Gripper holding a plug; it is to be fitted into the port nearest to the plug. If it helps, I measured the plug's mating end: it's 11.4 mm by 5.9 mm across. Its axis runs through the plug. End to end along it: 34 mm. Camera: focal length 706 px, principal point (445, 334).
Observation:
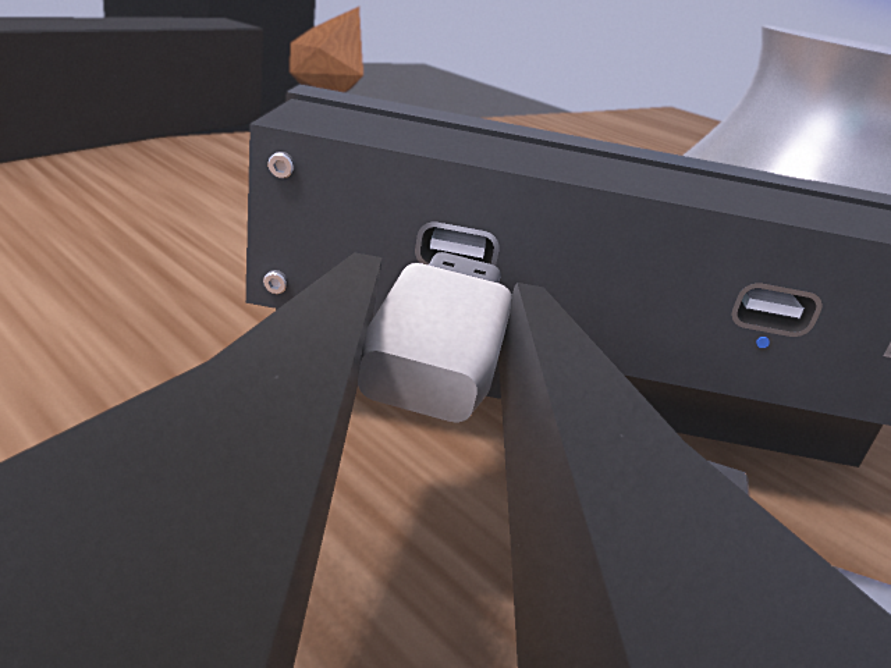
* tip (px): (465, 274)
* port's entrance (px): (456, 249)
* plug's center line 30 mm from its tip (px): (423, 369)
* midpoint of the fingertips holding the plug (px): (442, 304)
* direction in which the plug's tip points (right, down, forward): [0.20, -0.47, 0.86]
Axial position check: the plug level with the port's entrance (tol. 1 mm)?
no
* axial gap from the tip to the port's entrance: 0.0051 m
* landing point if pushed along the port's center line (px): (467, 262)
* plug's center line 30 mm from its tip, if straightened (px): (446, 369)
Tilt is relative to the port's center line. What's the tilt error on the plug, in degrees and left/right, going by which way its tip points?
5° right
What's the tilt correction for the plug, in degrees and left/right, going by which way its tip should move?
5° left
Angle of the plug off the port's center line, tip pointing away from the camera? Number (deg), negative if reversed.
-2
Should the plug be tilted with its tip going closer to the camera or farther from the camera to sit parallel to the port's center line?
farther
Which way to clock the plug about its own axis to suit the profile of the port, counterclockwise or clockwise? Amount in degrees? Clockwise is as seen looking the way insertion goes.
counterclockwise, 2°
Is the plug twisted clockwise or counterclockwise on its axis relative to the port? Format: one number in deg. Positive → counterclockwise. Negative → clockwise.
-2
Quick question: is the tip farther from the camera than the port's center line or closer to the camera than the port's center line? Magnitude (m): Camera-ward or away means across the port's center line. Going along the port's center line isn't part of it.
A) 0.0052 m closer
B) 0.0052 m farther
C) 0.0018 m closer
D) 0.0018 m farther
D
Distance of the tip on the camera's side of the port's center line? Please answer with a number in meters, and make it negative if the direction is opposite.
-0.0018
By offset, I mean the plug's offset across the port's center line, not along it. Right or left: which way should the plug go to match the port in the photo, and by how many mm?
Left, 2.2 mm
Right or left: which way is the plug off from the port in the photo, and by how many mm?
Right, 2.2 mm
